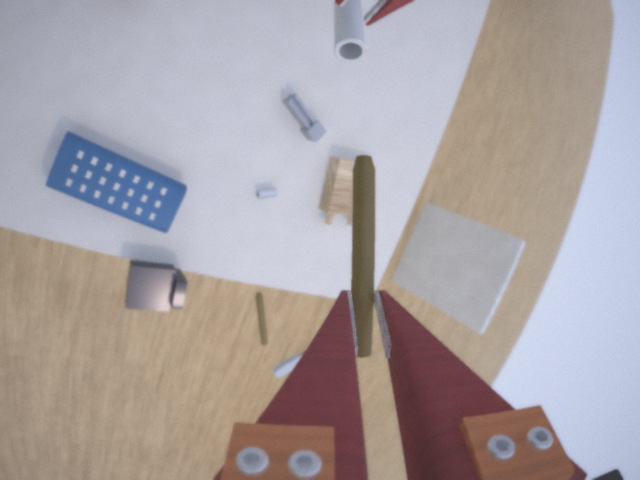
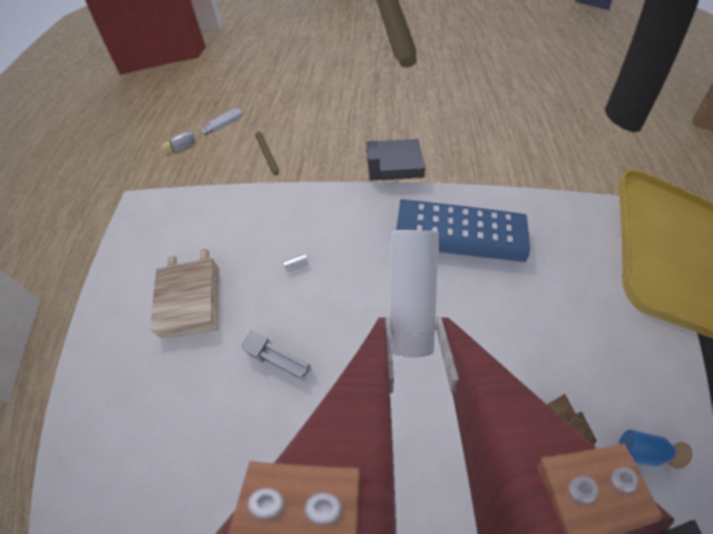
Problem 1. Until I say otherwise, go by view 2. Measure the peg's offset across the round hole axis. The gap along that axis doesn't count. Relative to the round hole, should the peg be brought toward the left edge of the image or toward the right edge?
It should be brought toward the right edge.

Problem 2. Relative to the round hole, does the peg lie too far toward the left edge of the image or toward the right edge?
It lies too far toward the left edge.

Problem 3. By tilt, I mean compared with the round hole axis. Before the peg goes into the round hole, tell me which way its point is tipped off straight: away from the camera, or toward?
Toward

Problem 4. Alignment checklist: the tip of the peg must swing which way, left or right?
left

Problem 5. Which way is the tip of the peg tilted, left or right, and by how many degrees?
Right, 12 degrees

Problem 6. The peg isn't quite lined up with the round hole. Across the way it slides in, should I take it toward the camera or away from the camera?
away

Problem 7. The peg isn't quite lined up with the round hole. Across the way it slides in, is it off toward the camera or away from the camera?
toward

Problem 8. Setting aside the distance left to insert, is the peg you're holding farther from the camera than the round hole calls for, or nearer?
Nearer
